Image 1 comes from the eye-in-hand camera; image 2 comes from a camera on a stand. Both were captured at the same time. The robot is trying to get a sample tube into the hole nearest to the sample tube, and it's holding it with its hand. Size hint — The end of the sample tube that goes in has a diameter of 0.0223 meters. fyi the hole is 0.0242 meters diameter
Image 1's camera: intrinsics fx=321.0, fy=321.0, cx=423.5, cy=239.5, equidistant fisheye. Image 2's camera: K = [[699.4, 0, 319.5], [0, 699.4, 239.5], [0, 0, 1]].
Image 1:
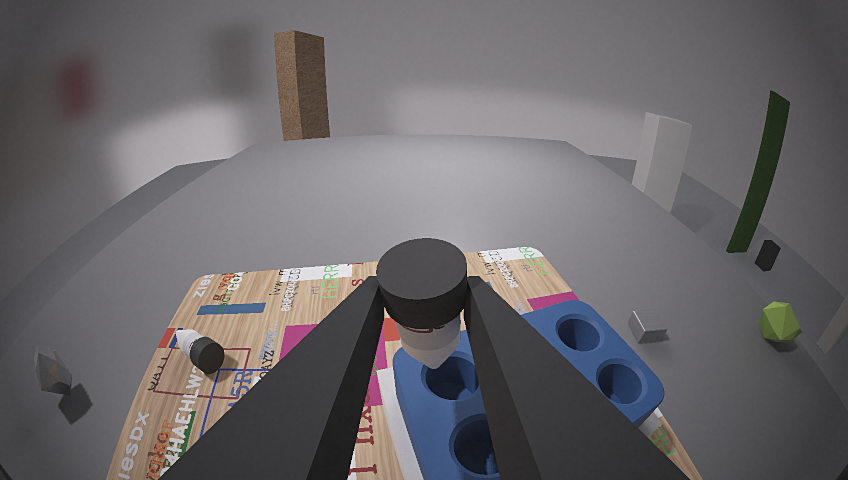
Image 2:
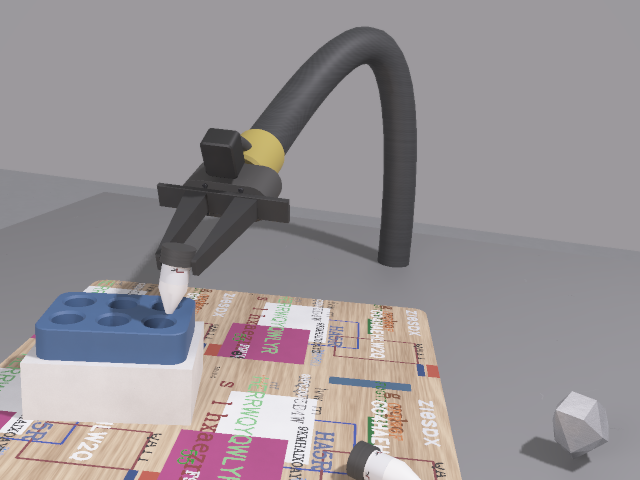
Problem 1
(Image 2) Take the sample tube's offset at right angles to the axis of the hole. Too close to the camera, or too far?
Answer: Too close.
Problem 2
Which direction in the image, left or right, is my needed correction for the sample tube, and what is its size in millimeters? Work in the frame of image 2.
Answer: Left, 8 mm
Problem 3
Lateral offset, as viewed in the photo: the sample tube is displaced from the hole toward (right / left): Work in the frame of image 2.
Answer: Right
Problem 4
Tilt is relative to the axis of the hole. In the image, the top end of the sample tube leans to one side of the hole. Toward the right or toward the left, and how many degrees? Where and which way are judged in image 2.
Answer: Toward the right, 8°
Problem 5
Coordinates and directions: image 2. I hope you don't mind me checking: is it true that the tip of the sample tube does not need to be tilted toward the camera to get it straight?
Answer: Yes
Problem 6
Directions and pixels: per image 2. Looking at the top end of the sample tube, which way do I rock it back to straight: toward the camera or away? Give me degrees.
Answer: Toward the camera, 4°
